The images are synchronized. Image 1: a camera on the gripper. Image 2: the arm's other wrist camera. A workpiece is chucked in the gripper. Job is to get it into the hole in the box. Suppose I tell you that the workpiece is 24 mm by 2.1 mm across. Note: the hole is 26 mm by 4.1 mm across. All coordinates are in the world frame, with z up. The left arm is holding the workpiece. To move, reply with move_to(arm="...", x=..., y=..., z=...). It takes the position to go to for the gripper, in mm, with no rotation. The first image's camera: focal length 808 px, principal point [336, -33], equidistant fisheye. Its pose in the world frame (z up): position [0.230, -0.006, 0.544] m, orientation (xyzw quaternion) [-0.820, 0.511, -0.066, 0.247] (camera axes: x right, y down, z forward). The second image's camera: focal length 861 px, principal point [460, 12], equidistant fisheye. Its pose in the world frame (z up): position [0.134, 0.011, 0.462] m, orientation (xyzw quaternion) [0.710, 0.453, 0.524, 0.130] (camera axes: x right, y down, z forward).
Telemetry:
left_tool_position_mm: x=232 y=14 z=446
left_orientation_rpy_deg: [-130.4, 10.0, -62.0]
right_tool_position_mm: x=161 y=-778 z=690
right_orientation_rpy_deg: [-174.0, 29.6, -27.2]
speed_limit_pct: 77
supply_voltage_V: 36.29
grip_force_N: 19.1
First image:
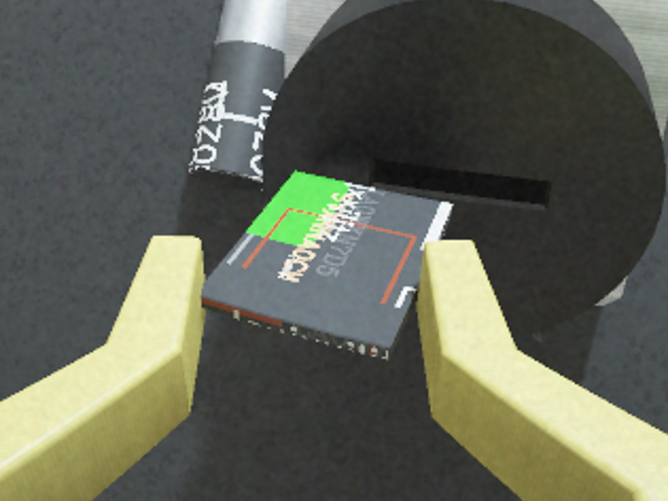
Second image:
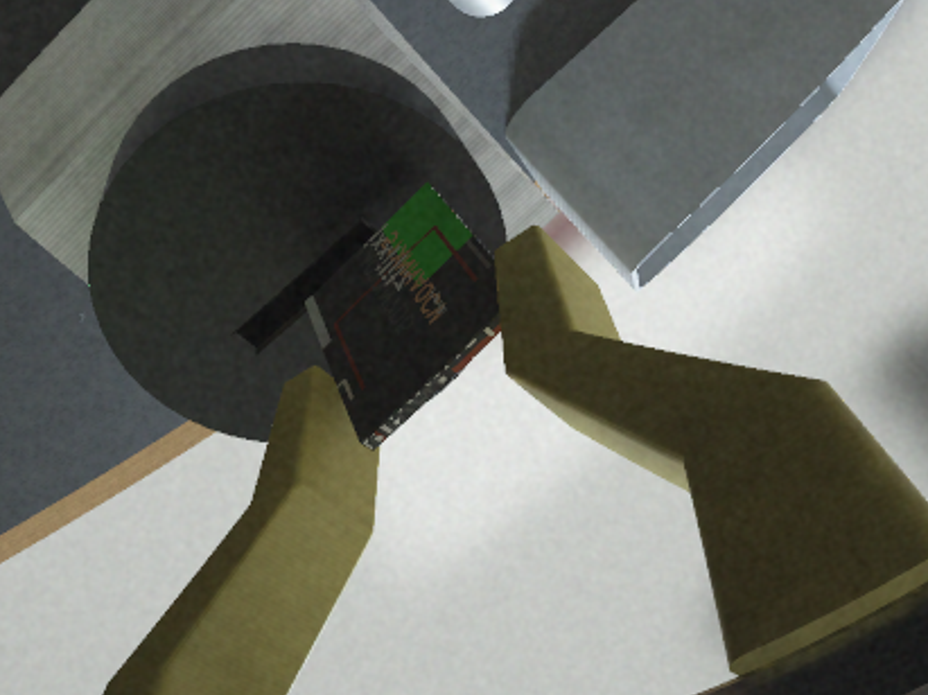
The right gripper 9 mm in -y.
move_to(arm="right", x=161, y=-787, z=690)

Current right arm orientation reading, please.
[-174.0, 29.6, -27.2]

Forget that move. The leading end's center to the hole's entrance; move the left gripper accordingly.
move_to(arm="left", x=239, y=3, z=443)
